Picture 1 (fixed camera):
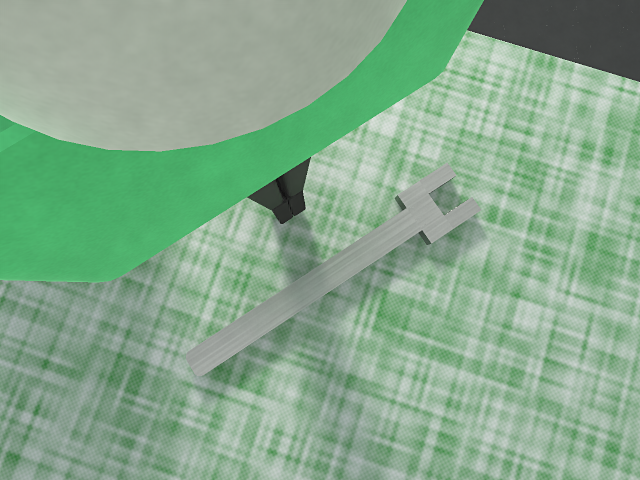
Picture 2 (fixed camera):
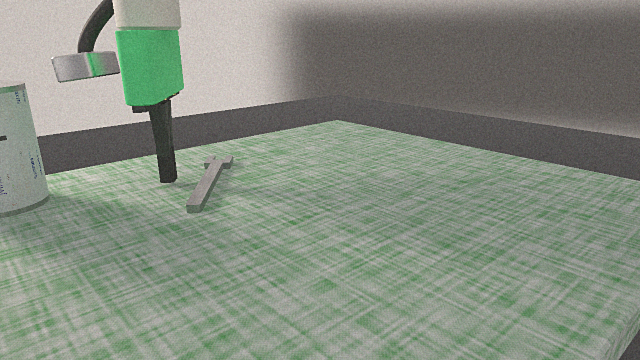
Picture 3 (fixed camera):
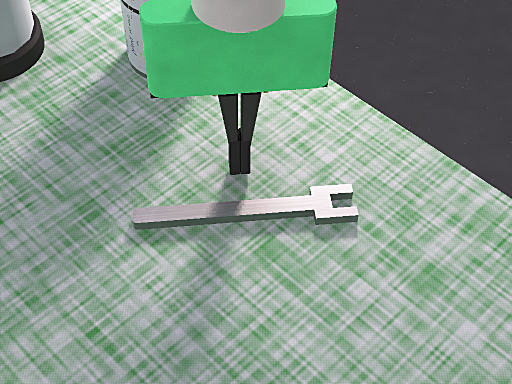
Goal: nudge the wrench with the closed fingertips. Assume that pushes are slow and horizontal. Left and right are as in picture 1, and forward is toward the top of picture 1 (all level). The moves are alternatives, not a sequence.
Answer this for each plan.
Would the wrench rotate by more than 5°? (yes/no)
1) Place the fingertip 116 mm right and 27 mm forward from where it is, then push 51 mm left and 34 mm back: no
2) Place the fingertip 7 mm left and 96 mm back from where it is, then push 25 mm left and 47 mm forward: yes
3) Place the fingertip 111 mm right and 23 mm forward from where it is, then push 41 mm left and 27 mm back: no
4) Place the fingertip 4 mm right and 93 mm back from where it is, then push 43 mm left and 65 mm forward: yes
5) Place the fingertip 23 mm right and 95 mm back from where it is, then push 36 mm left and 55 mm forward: yes
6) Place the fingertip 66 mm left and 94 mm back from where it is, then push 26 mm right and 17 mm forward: no
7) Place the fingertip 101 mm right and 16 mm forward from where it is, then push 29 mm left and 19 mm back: no
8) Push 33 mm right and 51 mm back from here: yes
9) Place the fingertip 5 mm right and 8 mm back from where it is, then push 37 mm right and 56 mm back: yes
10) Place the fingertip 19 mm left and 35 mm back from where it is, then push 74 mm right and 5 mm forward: no
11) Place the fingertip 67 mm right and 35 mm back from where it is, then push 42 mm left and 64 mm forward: yes
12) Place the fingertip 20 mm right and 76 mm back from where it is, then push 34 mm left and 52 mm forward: yes
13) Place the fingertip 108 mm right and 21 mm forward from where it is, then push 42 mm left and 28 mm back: no
